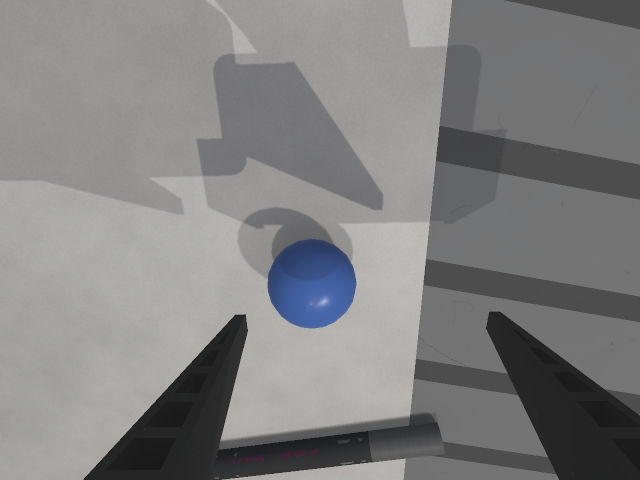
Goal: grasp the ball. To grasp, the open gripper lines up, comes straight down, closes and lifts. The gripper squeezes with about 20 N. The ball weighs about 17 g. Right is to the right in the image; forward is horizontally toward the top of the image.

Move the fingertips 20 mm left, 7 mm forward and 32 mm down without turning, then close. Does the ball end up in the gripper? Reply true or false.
false

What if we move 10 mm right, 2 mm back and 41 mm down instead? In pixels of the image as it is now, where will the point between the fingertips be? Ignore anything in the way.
(379, 265)

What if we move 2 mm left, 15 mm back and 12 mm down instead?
(356, 333)
